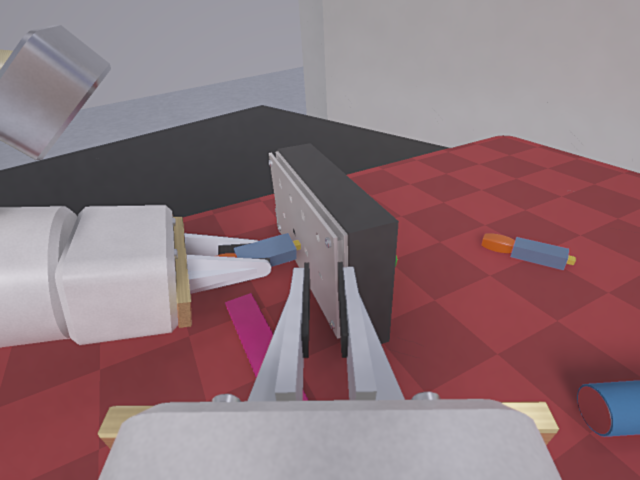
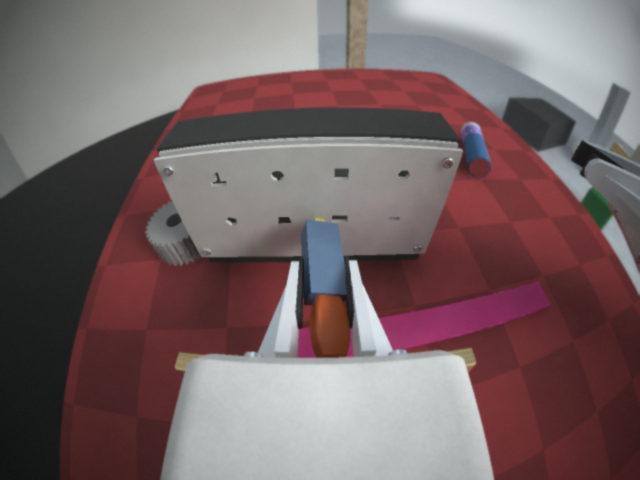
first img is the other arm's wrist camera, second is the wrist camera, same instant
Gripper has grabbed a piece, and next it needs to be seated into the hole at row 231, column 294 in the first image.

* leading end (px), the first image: [299, 243]
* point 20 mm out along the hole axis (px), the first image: [264, 239]
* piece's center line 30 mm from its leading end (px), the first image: [252, 257]
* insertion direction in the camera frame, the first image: [0.94, -0.23, 0.26]
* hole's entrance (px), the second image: [284, 220]
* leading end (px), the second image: [318, 220]
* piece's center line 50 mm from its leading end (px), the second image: [329, 328]
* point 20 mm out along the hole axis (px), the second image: [280, 256]
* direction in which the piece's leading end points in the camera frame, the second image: [-0.08, -0.77, 0.64]
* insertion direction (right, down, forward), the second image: [0.00, -0.77, 0.64]
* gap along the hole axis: 0.0011 m
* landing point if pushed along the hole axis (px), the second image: [318, 219]
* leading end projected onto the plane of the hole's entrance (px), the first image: [301, 243]
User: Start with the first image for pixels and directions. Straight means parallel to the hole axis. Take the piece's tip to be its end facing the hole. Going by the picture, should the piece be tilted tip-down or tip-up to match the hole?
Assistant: tip-down
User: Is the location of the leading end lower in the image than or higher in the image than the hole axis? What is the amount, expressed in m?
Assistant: lower, 0.0082 m
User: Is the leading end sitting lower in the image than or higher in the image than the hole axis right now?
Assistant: lower
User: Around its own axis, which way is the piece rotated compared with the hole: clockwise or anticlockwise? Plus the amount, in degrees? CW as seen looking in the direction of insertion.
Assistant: clockwise, 17 deg
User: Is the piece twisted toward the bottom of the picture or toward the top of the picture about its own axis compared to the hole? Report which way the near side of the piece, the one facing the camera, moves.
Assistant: down
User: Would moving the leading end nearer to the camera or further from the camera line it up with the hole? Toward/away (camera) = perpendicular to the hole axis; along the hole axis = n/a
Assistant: further
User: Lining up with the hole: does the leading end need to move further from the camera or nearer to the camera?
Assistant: further
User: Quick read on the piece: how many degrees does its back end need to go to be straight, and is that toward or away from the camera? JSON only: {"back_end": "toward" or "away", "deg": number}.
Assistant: {"back_end": "away", "deg": 3}
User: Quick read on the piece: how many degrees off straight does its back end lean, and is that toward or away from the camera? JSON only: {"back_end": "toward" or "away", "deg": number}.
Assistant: {"back_end": "toward", "deg": 3}
